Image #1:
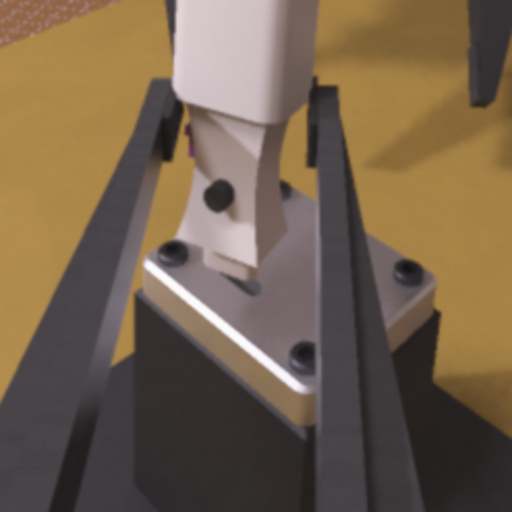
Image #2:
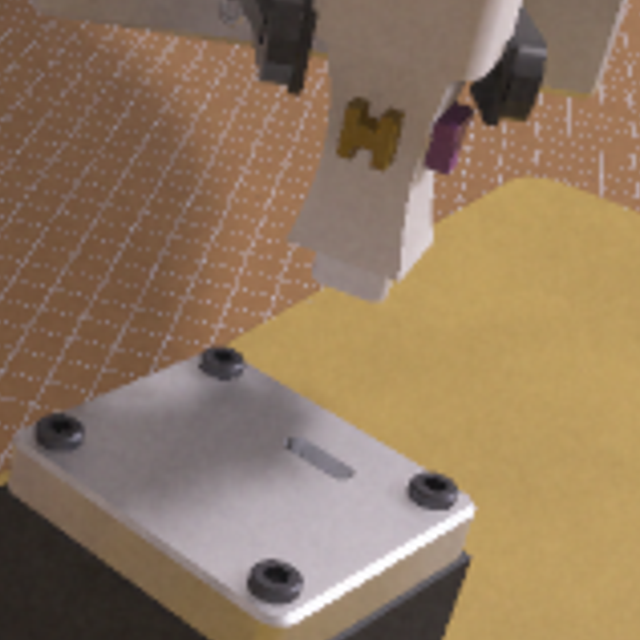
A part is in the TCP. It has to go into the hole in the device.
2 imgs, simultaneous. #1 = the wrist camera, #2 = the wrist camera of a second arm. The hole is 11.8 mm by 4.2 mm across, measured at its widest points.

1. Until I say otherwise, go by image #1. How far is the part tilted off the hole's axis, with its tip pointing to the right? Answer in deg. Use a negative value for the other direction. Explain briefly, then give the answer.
Tip at [230, 268]
50 mm back along its center line: [247, 16]
If it were straight, that would be at [241, 25]
The difference has a component of 6.0 px to the right
At about 5.77 px/mm, that's 6.0 / 5.77 = 1.0 mm
Its tail end leans asin(1.0 / 50) = 1° that way, so its tip points to the left
Answer: -1
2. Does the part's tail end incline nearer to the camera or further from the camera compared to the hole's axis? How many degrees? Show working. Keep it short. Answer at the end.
Tip at [230, 268]
50 mm back along its center line: [247, 16]
If it were straight, that would be at [241, 25]
The difference has a component of 10.6 px further from the camera
At about 2.46 px/mm, that's 10.6 / 2.46 = 4.3 mm
Its tail end leans asin(4.3 / 50) = 5° that way, so its tip points nearer to the camera
Answer: 5° further
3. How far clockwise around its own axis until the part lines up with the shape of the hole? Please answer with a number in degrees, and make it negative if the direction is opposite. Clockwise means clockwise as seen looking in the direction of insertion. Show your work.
Across its tip, its midline runs from [206, 259] to [255, 277]
Matched to the hole, that would run from [211, 255] to [250, 282]
So it's rolled about 17° anticlockwise
Answer: 17
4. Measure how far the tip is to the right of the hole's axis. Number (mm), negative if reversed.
-2.2
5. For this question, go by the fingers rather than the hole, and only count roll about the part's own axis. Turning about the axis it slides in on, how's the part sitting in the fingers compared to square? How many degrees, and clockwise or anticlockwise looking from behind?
25 degrees clockwise
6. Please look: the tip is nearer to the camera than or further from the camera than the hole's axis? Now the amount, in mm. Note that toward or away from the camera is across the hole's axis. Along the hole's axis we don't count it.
17.4 mm nearer
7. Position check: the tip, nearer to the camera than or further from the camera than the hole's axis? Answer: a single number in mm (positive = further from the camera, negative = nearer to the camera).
-17.4
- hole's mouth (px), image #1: [241, 279]
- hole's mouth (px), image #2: [318, 457]
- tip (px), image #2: [348, 286]
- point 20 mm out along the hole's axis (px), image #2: [350, 330]
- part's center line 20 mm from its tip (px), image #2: [380, 153]
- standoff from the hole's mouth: 17.5 mm
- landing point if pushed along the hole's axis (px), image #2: [322, 393]
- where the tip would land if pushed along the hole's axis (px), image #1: [227, 343]
